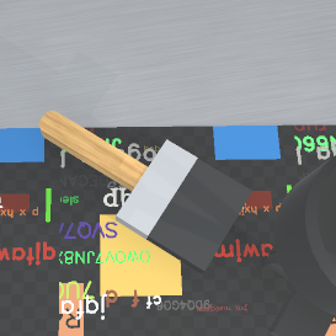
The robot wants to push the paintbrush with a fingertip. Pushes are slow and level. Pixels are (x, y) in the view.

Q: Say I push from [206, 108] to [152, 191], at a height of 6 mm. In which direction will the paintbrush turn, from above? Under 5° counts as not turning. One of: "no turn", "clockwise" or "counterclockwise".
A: no turn
